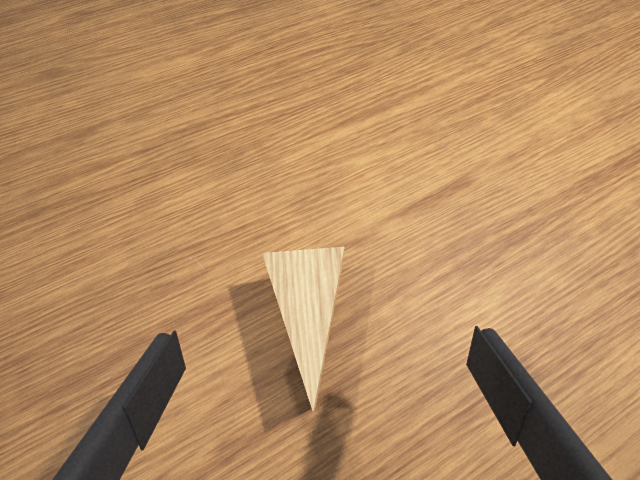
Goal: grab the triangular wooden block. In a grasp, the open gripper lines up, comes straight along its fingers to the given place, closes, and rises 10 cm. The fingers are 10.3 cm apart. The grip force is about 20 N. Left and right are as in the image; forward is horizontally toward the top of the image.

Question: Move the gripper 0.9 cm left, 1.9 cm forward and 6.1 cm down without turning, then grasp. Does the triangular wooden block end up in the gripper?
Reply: Yes
